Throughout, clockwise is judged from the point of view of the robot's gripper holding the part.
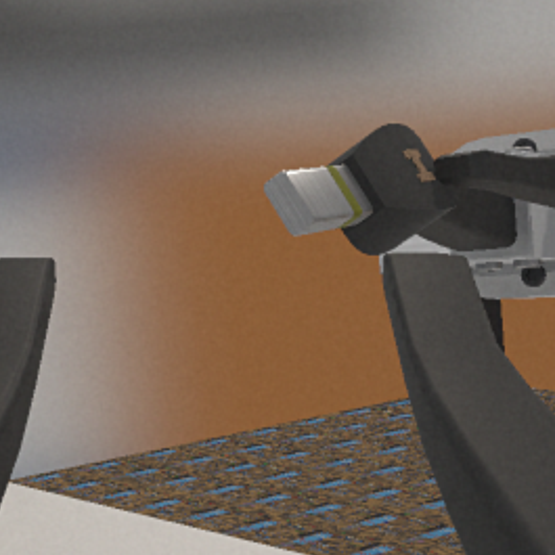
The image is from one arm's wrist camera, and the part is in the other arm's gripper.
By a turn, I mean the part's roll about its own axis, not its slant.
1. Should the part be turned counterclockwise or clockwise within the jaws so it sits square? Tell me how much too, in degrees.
27 degrees counterclockwise
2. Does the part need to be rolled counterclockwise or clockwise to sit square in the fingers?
counterclockwise
